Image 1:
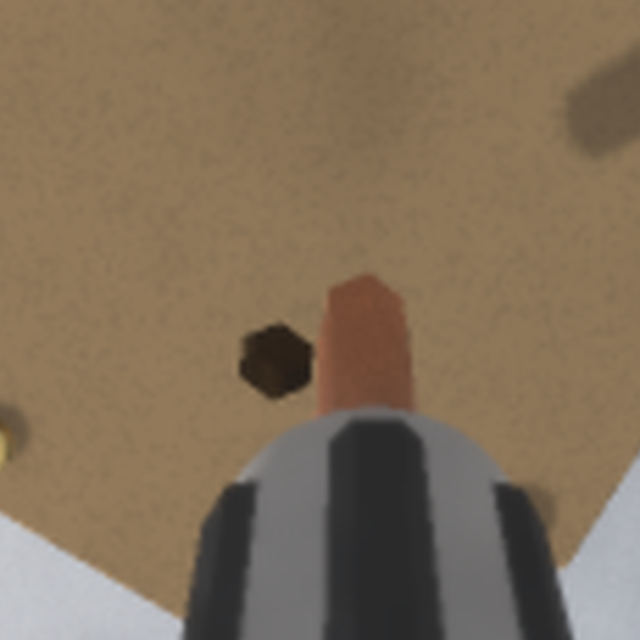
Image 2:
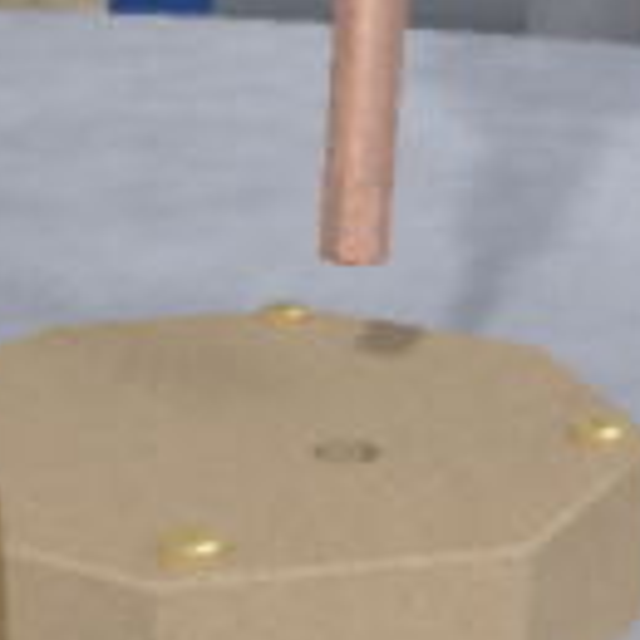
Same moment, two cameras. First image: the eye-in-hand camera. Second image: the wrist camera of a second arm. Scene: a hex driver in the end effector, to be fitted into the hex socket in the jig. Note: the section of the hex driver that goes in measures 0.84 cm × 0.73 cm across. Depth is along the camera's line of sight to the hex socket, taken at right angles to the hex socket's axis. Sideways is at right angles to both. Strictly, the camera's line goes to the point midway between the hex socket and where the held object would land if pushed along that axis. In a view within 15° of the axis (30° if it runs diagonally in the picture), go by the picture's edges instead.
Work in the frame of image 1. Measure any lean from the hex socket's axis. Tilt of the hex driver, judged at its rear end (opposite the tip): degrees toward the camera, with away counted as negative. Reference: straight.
5°
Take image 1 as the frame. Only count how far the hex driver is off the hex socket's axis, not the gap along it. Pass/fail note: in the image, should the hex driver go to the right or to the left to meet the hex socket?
To the left
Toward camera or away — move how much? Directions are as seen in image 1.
14 mm away from the camera.
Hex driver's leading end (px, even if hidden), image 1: (362, 313)
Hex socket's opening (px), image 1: (276, 361)
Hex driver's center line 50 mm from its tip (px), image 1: (367, 453)
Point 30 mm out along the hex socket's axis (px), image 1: (231, 447)
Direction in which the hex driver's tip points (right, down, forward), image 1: [0.13, -0.03, 0.99]
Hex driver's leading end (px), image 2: (352, 262)
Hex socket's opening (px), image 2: (346, 451)
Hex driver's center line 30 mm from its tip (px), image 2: (370, 12)
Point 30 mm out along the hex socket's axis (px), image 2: (349, 195)
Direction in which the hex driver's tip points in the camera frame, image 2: [-0.07, 0.97, 0.25]
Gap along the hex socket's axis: 19 mm
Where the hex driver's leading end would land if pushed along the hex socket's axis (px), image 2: (351, 409)
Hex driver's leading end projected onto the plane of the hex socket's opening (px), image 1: (382, 267)
